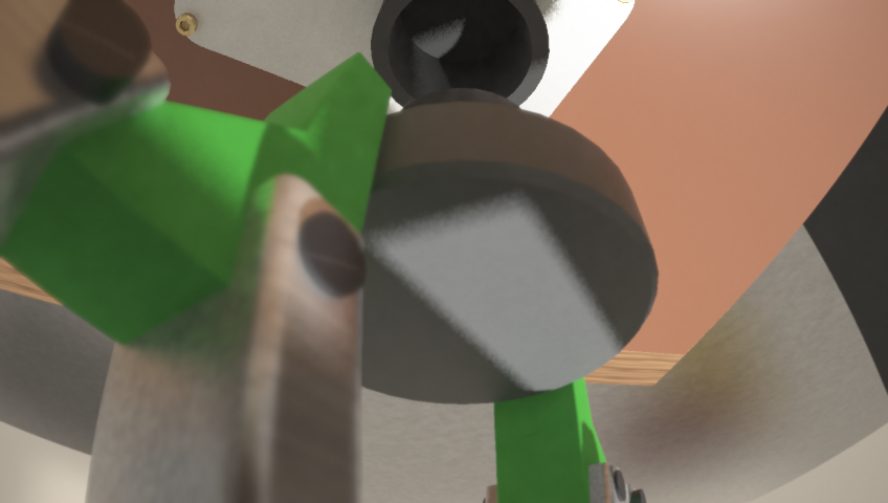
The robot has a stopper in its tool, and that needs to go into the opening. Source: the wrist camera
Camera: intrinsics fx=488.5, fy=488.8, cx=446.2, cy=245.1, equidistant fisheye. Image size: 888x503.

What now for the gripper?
It's lined up and straight, so push it straight in.
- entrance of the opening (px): [460, 52]
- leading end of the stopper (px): [461, 160]
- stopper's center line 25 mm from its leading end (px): [463, 290]
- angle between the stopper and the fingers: 0 degrees
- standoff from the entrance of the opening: 40.2 mm
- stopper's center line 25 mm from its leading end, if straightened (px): [463, 289]
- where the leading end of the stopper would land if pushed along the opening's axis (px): [459, 52]
